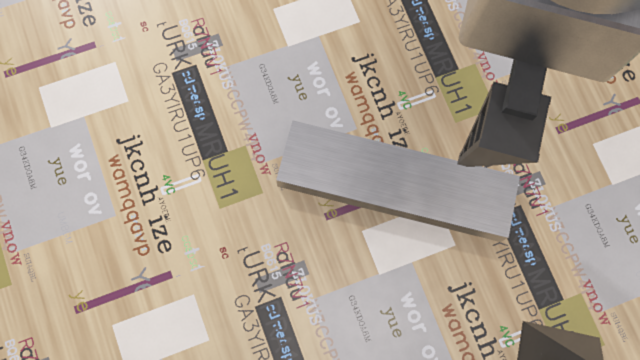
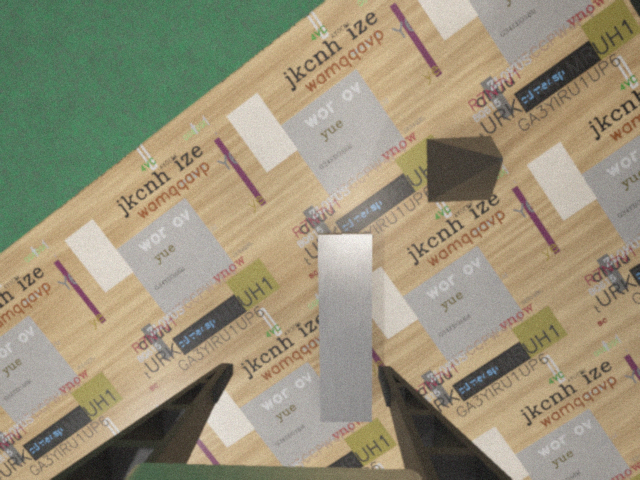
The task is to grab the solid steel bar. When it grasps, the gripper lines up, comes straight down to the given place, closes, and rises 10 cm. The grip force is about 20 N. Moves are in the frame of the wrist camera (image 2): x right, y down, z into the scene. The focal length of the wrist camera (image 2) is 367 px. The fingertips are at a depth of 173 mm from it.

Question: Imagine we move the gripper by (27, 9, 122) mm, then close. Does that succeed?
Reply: Yes
